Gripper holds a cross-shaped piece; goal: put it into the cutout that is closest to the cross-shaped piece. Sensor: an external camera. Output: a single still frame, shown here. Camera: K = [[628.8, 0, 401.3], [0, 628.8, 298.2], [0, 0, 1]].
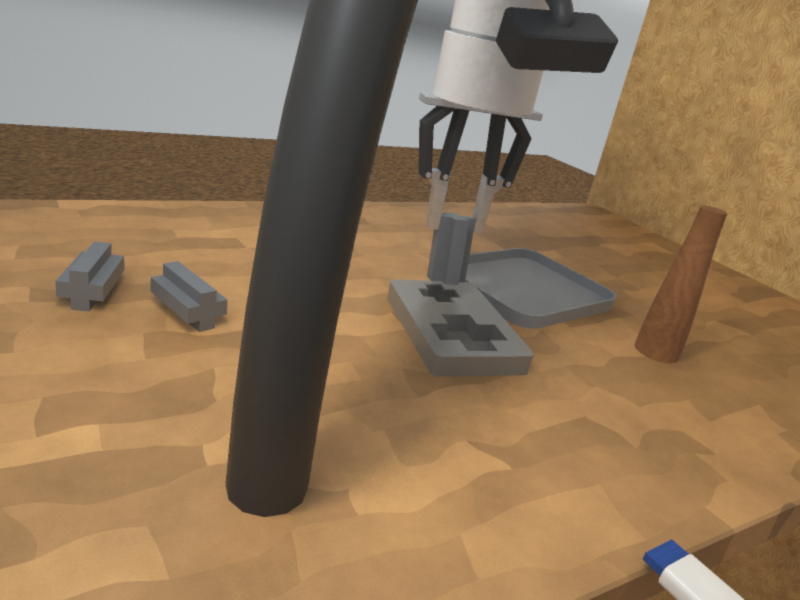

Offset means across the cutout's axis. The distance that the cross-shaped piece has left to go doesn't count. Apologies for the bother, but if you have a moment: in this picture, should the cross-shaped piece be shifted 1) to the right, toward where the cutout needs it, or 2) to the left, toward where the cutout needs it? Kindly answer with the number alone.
2
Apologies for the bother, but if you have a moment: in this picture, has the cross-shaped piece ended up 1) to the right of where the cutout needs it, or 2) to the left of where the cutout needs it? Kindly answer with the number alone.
1
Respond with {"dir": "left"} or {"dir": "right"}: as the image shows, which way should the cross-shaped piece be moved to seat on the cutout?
{"dir": "left"}
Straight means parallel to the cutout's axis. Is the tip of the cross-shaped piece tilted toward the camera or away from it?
toward
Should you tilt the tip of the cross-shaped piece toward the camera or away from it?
away
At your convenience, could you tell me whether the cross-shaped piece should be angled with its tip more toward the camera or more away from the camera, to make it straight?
Away
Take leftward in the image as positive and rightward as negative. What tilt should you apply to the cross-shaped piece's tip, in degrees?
4°
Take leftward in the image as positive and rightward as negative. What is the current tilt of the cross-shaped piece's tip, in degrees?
-4°
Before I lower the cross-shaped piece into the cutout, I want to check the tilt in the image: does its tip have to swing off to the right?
No
